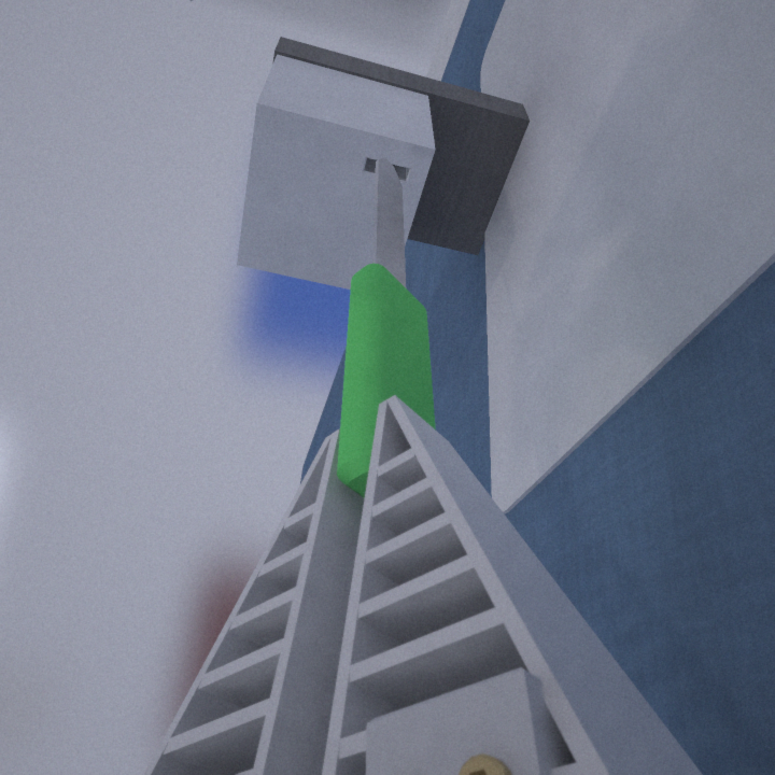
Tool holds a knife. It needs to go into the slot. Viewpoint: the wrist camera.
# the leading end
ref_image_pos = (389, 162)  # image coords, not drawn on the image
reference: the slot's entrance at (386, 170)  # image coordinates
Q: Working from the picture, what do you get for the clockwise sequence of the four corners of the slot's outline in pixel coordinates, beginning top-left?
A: (366, 158), (409, 169), (406, 181), (363, 171)

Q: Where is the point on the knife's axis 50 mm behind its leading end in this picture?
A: (389, 246)

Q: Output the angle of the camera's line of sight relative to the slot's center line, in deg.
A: 24°

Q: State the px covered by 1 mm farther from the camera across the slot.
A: 3.0

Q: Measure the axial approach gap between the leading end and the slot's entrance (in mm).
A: 6 mm

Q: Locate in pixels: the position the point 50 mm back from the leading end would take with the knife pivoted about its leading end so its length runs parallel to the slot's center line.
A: (389, 246)

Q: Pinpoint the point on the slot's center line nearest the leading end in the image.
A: (386, 178)

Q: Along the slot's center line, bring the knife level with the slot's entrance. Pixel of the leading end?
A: (389, 154)

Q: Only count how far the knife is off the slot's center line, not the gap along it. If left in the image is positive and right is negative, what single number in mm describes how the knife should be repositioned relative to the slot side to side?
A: +1 mm

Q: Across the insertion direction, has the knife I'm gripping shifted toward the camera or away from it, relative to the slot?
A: It has shifted toward the camera.

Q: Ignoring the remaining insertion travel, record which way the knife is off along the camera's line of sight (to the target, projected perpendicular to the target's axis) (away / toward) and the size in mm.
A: Toward, 5 mm

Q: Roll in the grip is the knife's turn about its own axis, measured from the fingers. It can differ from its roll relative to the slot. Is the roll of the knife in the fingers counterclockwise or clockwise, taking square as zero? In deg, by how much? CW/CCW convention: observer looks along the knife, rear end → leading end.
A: 0°

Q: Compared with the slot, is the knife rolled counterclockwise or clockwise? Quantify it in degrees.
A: clockwise, 35°

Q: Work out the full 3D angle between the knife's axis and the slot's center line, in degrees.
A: 0°
